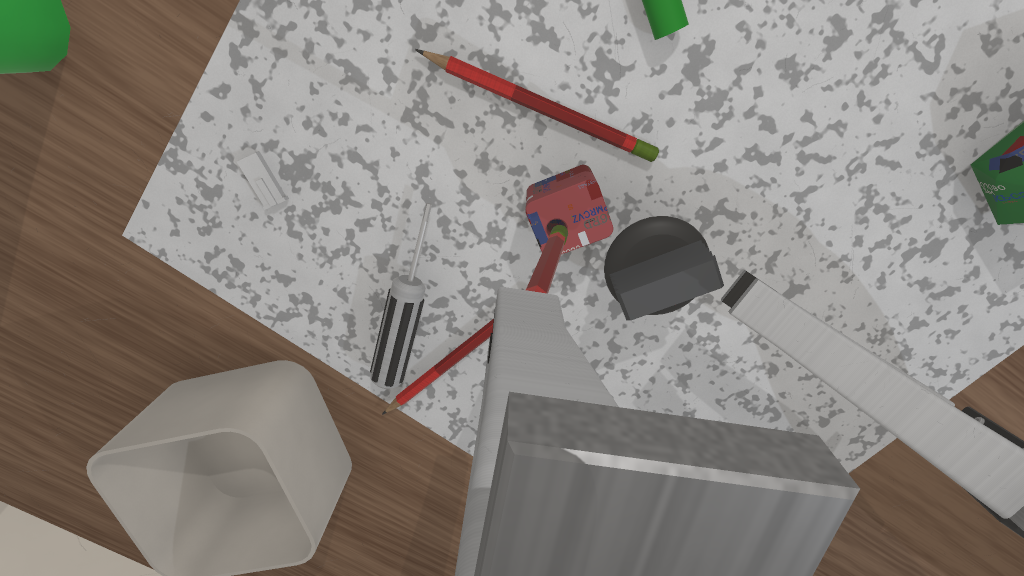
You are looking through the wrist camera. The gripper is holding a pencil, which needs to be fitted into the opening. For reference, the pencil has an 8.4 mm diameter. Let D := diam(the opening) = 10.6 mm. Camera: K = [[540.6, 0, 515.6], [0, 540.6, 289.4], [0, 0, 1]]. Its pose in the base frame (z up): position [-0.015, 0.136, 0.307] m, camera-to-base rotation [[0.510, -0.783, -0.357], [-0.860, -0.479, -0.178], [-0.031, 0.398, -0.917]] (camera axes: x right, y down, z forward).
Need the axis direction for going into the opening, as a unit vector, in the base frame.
[0.00, 0.00, -1.00]
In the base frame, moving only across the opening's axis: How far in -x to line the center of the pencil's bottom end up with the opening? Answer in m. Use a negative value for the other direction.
0.0021
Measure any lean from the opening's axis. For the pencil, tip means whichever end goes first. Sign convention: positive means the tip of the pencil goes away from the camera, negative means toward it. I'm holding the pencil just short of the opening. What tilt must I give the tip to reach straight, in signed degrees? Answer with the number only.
-3.3
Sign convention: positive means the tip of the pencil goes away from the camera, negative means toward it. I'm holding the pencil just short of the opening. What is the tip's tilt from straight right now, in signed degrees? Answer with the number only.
3.3
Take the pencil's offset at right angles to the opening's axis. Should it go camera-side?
No.
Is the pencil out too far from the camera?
No
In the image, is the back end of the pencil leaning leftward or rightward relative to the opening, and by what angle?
Leftward, 7.9°
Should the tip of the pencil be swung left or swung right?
It should be swung left.
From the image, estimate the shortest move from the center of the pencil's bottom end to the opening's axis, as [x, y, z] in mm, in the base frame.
[-2.1, 0.0, 0.0]
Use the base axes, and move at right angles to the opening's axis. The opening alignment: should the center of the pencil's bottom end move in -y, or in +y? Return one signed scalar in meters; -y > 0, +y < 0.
0.0000
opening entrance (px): (556, 229)
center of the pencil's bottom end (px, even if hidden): (559, 232)
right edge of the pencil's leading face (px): (566, 231)
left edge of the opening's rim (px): (546, 231)
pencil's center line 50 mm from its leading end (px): (547, 264)
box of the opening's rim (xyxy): [546, 219, 567, 239]
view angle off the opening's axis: 17.2 deg
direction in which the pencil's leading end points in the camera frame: [0.18, -0.36, 0.92]
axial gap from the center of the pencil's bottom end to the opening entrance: 0.0110 m
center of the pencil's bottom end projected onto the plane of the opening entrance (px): (558, 226)
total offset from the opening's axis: 0.0021 m
